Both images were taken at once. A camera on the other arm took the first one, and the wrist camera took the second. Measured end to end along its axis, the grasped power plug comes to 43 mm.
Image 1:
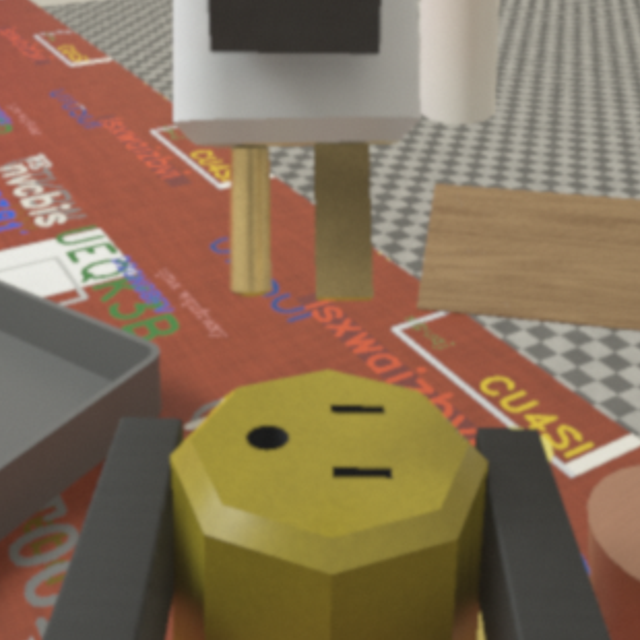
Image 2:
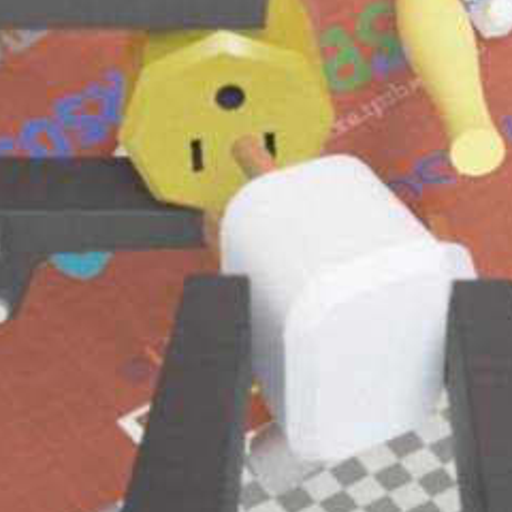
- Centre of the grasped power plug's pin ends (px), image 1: (300, 293)
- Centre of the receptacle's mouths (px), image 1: (316, 438)
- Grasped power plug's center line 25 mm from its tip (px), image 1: (298, 80)
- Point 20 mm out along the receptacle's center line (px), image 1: (320, 282)
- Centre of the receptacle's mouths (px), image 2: (232, 127)
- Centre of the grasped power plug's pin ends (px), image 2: (244, 179)
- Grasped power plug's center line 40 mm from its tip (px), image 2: (370, 350)
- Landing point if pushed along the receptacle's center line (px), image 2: (238, 115)
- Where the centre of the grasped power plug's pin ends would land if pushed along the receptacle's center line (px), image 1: (298, 432)
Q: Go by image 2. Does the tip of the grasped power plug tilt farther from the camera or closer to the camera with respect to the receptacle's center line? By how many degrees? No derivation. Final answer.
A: Farther, 1°
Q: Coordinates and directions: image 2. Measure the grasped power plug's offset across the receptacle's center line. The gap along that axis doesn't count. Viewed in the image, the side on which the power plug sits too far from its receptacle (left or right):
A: Right
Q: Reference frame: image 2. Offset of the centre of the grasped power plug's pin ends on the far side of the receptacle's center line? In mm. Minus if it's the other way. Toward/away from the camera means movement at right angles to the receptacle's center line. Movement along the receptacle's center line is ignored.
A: -2.2
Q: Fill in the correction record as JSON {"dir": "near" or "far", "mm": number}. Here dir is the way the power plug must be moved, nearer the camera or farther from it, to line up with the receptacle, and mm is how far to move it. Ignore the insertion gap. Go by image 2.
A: {"dir": "far", "mm": 2.2}
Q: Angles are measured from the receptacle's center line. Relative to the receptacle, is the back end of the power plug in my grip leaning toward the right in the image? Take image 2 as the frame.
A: Yes
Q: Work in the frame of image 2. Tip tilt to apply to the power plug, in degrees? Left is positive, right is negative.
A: -19°
